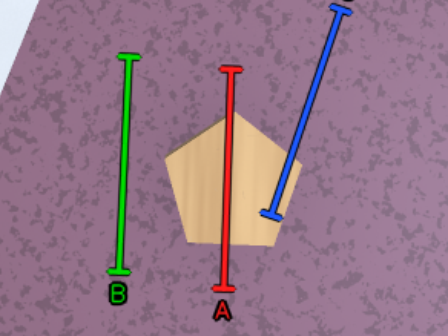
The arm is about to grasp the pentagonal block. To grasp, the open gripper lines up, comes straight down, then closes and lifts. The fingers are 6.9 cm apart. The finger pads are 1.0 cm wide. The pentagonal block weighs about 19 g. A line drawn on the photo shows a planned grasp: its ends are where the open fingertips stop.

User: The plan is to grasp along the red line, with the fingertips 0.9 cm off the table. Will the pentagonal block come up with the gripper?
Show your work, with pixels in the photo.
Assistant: Open fingertips: (223, 288) and (231, 69)
Way in: clear.
The fingers overlap it by 2.2 cm from their tips.
Width at the pads: 3.6 cm
Once gripped, the pads press on it head-on.
Weight: about 19 g
Center of mass: (227, 180), 0.2 cm horizontally from the middle of where it's gripped
The pads can hold that.
Answer: Yes.
